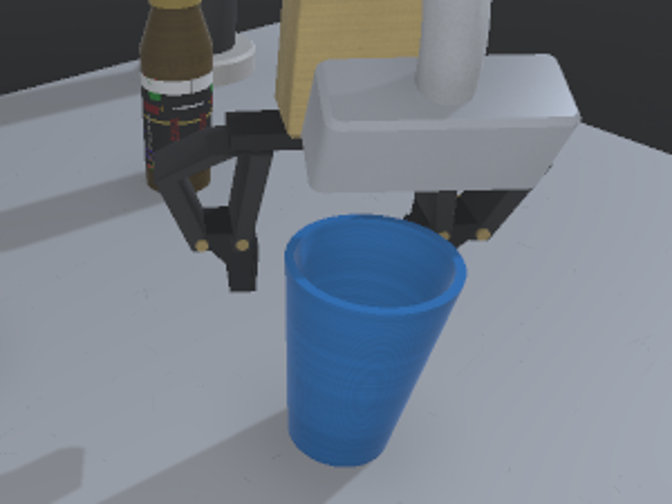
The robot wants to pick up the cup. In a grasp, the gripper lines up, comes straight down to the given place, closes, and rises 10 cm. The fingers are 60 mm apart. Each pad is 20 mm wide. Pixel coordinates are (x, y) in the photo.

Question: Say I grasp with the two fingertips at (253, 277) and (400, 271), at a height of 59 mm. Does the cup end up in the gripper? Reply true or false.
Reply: false
